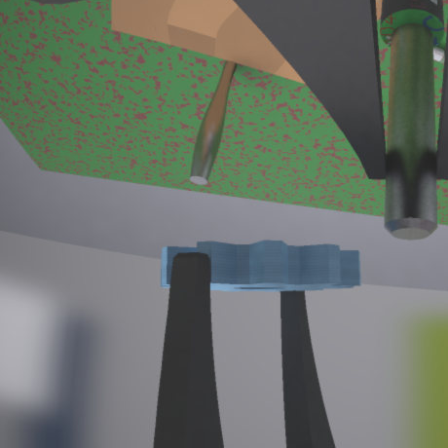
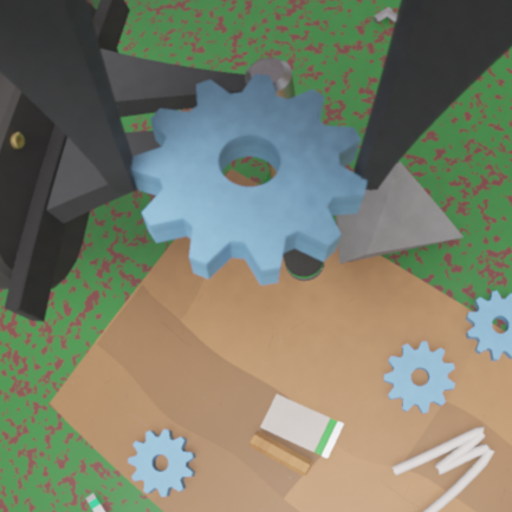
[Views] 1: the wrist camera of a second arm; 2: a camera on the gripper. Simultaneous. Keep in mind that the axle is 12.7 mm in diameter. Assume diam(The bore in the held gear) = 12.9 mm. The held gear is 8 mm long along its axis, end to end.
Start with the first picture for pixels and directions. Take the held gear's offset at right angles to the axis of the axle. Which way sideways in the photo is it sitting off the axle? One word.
left
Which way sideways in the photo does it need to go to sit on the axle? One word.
right
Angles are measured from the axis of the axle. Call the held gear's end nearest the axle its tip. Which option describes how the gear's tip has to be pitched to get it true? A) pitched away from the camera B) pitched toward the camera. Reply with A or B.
A
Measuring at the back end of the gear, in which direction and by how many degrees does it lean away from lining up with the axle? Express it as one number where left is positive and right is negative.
-5°
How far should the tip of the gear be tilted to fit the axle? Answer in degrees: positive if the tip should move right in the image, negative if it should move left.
+5°
